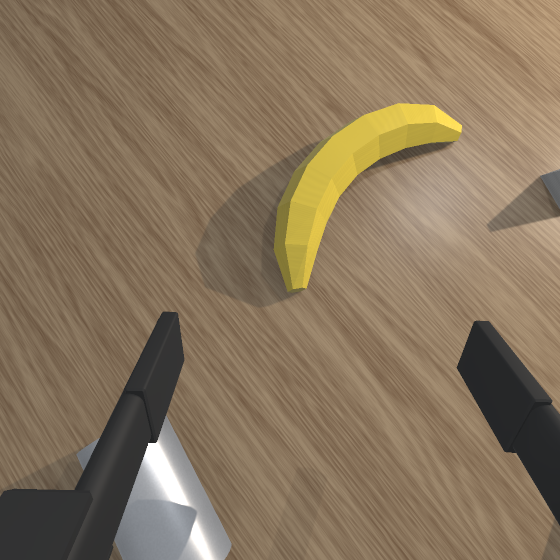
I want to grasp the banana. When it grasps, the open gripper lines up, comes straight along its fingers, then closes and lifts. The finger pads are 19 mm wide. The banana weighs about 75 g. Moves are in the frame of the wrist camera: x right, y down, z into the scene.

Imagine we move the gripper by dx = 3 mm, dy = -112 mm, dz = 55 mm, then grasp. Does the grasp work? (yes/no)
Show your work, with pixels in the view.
Open fingertips: (219, 93) and (414, 100)
Their height above the table: 56 mm
Way in: clear.
Between the pads: nothing. They close 31 mm to the side of it.
Answer: no

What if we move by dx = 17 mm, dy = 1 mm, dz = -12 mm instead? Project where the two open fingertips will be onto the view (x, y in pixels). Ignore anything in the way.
(225, 347) and (537, 355)

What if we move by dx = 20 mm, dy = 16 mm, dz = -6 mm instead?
(238, 389) and (534, 397)

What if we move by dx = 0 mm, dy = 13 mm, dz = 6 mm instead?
(186, 370) and (455, 378)

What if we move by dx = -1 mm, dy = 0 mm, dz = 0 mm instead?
(177, 336) and (460, 344)
